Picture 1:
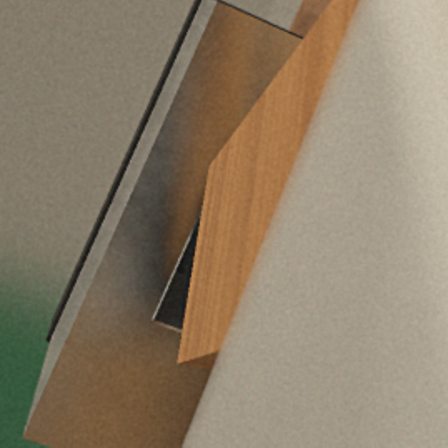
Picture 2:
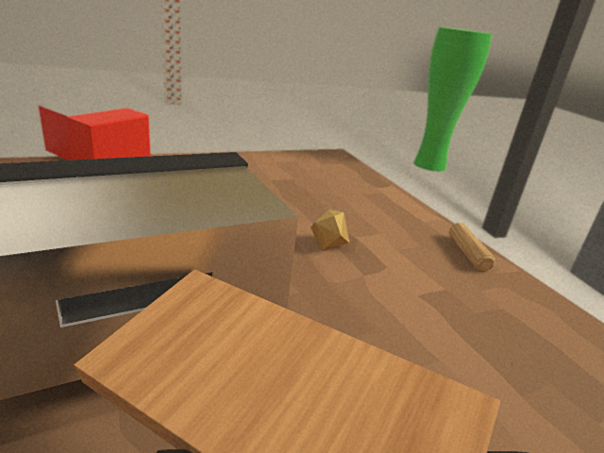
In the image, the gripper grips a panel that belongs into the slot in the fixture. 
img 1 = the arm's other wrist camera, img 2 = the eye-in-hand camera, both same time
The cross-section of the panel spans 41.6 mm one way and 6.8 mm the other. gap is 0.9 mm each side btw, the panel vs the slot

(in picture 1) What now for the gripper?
Swing the panel's tail end 14° left and 27° away from the camera, pivoting on its tip. Twist it 11° clockwise, as seen from its tail end. Shift the panel 1.1 mm right and 0.9 mm toward the camera. Then push it straight in.
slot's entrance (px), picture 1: (209, 240)
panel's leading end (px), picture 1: (209, 262)
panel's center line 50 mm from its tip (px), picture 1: (273, 209)
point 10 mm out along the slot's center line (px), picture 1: (213, 256)
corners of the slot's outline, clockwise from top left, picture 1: (231, 146), (265, 160), (188, 333), (153, 320)
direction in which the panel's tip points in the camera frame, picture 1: [-0.28, 0.41, 0.87]
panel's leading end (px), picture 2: (144, 319)
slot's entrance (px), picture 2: (142, 297)
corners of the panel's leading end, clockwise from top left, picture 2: (73, 364), (194, 269), (197, 285), (82, 382)
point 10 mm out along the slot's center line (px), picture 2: (148, 318)
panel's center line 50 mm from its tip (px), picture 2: (294, 400)
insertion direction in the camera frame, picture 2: [-0.46, -0.45, 0.76]
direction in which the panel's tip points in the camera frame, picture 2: [-0.85, -0.27, 0.46]
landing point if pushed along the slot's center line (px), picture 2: (137, 297)
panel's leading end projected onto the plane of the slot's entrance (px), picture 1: (205, 245)
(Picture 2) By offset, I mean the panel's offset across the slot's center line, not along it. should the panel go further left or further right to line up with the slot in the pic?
further right
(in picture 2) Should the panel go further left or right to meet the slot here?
right
